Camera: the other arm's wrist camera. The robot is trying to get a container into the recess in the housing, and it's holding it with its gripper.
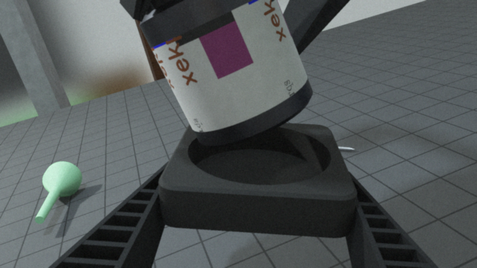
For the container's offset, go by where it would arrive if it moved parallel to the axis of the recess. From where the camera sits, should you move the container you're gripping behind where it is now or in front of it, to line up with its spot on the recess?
In front
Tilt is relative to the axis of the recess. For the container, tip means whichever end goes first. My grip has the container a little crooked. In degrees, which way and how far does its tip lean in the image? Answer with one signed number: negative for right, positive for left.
-26.0°
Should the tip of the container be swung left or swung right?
It should be swung left.
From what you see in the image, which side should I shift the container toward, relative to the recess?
The right
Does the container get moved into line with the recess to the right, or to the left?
right
